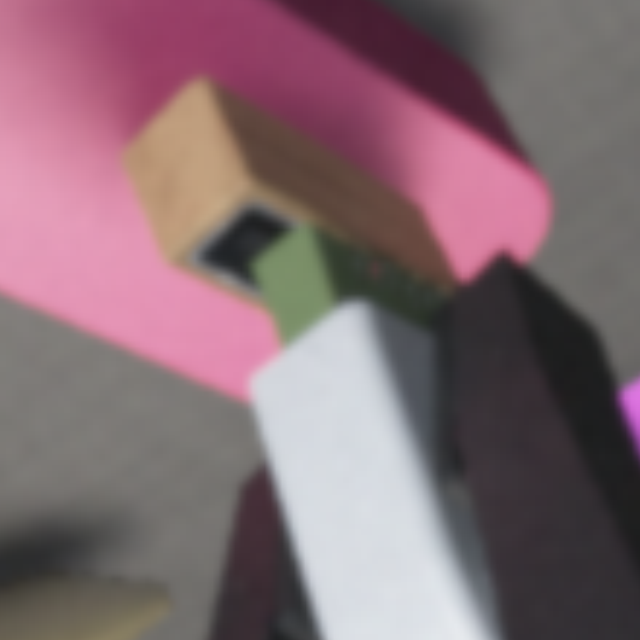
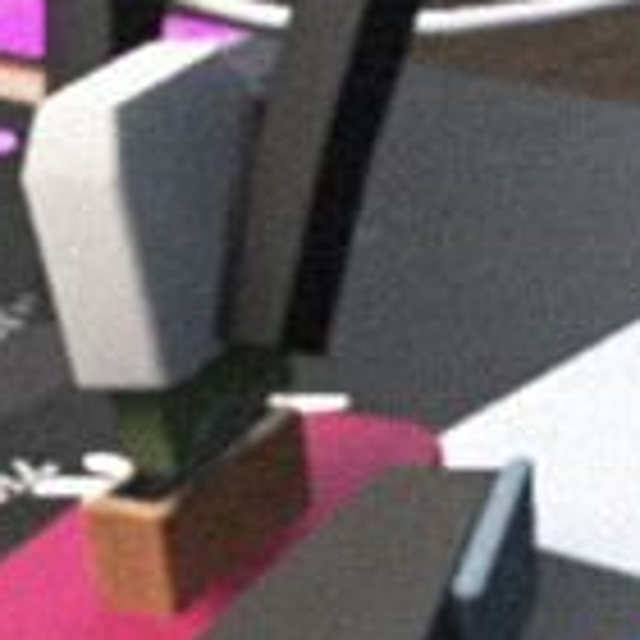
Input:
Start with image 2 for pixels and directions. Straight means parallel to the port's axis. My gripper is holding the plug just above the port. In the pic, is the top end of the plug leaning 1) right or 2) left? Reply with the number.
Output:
2
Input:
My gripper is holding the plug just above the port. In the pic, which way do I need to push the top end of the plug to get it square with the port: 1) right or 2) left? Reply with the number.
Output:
1
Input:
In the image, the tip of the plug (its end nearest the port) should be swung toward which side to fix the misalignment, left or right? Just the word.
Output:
left
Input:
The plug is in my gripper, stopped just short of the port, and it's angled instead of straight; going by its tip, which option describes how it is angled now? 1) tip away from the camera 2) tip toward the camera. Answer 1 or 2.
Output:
2
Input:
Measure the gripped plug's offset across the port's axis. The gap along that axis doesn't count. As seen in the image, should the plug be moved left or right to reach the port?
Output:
Left
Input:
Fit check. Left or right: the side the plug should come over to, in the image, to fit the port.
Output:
Left
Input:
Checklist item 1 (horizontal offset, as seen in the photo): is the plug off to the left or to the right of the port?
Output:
Right
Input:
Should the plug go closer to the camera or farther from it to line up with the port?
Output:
Farther
